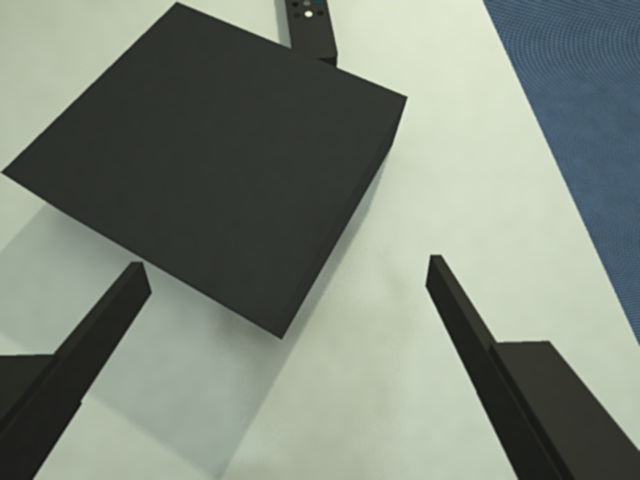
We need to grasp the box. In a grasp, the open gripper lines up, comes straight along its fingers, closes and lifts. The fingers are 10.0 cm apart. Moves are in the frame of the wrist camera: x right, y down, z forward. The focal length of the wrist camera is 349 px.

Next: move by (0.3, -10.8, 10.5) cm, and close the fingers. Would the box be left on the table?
Yes
